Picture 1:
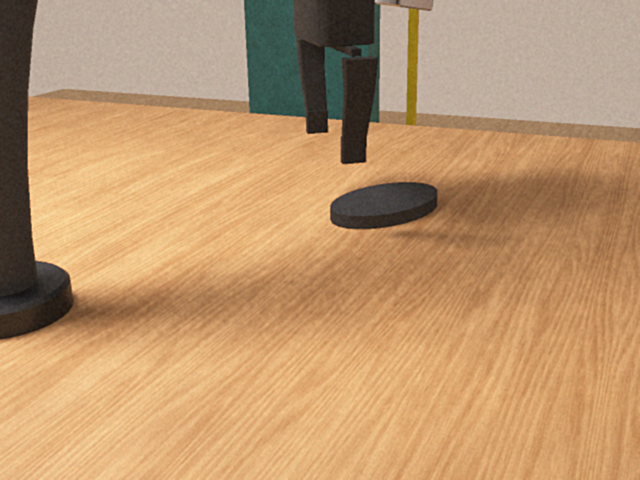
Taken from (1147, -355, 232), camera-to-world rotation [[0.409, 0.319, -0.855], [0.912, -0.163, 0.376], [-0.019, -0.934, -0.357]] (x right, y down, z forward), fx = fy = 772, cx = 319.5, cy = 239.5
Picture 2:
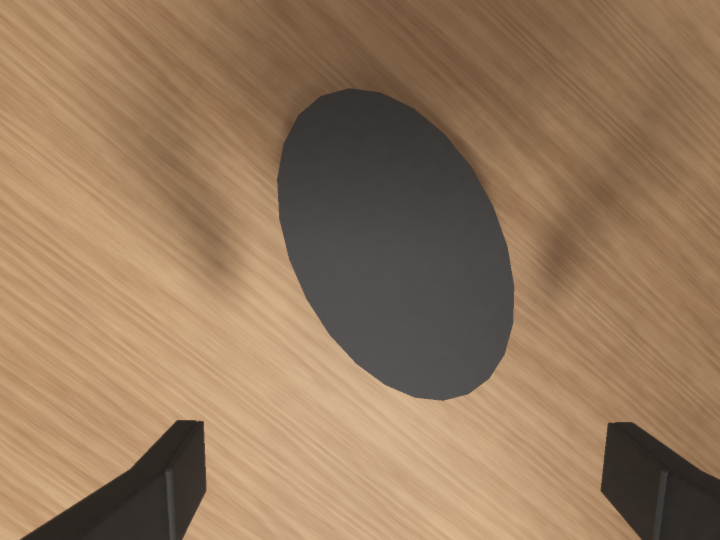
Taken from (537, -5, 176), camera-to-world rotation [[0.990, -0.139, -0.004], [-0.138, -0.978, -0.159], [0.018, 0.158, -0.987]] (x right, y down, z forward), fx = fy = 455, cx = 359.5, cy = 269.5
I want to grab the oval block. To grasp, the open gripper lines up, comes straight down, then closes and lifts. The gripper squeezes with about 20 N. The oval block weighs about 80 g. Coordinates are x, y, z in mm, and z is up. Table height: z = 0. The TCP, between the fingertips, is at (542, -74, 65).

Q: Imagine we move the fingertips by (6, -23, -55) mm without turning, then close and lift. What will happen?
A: The fingers miss it, and close on air.
